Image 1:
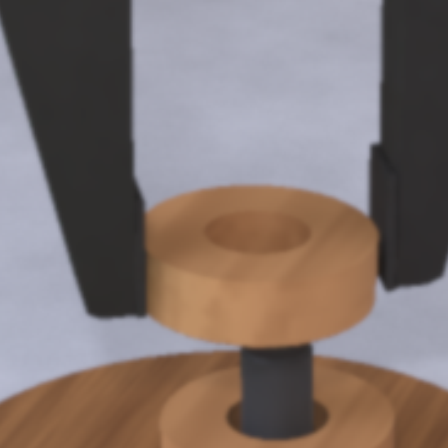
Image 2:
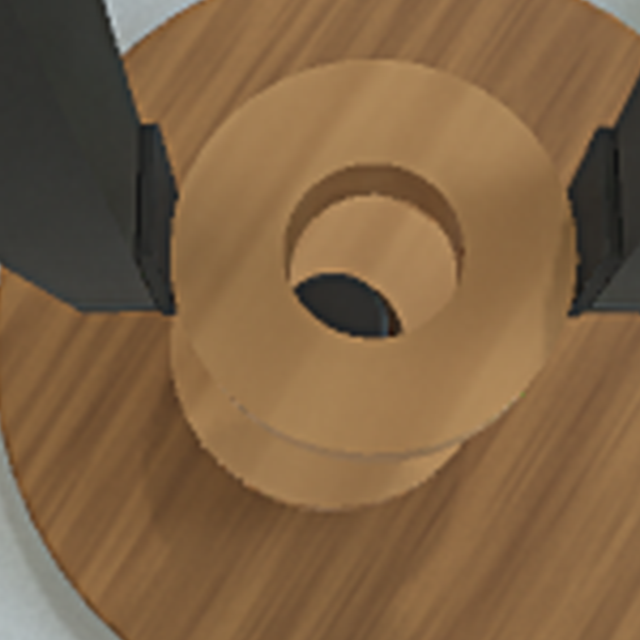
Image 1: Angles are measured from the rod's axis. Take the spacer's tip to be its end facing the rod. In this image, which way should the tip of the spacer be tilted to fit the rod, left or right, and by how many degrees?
Right, 2 degrees
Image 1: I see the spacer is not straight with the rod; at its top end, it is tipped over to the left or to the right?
It is tipped to the right.
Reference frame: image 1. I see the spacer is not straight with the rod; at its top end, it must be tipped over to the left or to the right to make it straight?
It must be tipped to the left.
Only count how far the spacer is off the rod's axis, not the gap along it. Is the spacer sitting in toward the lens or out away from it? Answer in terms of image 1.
in
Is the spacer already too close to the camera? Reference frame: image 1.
Yes
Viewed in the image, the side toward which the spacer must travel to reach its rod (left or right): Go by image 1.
Right
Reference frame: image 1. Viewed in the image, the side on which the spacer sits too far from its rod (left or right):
Left
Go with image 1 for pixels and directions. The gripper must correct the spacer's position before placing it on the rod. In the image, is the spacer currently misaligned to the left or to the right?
To the left
